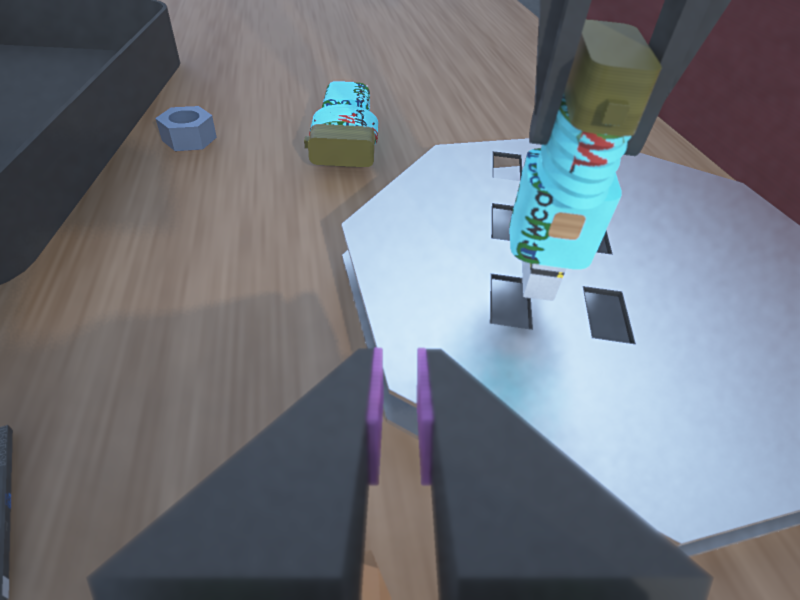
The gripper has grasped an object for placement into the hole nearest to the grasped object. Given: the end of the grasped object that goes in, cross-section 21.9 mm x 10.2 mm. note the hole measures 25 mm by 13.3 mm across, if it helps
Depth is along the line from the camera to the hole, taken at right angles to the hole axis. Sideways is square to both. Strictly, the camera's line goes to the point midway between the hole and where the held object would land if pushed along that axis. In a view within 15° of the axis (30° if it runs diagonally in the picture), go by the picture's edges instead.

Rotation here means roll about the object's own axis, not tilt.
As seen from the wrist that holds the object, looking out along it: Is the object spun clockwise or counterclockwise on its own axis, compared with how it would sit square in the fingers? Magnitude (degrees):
0.0°
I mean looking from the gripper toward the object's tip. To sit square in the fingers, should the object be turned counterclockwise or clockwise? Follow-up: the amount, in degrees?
0.0°
